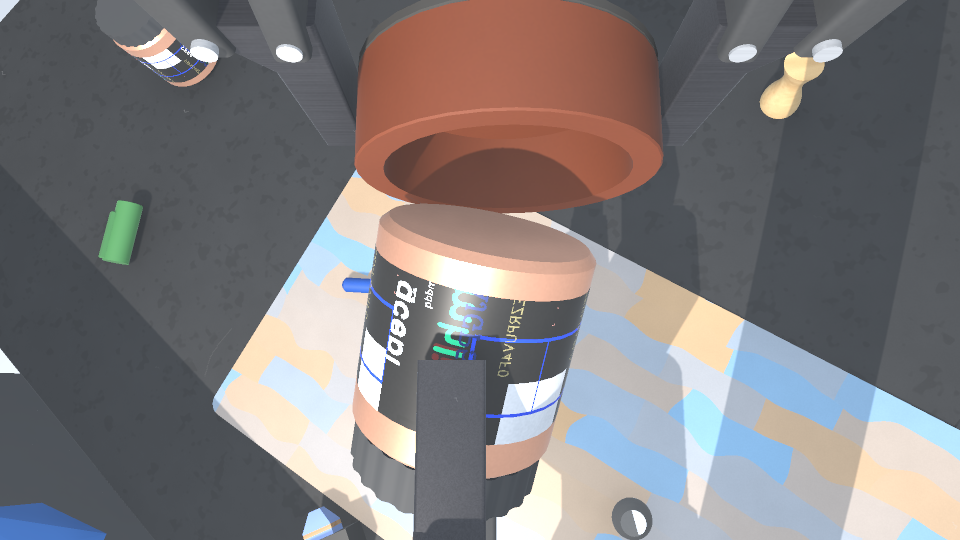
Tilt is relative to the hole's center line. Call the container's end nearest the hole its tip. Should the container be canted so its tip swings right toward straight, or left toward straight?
Left

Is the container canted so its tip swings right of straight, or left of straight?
Right

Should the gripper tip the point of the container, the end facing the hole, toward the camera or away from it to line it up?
Away from it

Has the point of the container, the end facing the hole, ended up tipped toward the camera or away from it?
Toward the camera

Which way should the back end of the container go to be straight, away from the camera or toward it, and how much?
Toward the camera, 25 degrees.

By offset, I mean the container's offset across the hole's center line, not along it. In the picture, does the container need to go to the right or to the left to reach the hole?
It needs to go to the right.

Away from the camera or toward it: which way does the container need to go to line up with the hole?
toward

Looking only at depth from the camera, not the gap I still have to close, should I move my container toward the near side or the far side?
Toward the near side.
